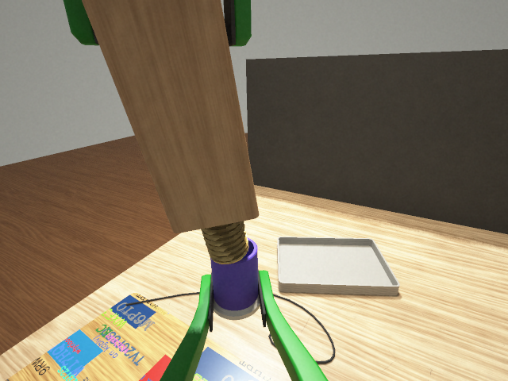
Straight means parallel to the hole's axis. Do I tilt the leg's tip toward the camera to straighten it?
Yes.

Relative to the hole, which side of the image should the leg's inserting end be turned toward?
Left

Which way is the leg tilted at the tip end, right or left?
Right

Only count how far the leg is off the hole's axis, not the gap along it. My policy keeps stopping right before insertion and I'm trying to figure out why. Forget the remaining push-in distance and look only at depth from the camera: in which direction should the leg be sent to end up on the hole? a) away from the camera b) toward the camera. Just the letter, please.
a

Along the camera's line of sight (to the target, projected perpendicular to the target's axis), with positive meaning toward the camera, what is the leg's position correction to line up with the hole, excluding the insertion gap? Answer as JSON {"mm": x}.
{"mm": -5}

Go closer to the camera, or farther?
Farther.

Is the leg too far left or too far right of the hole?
left
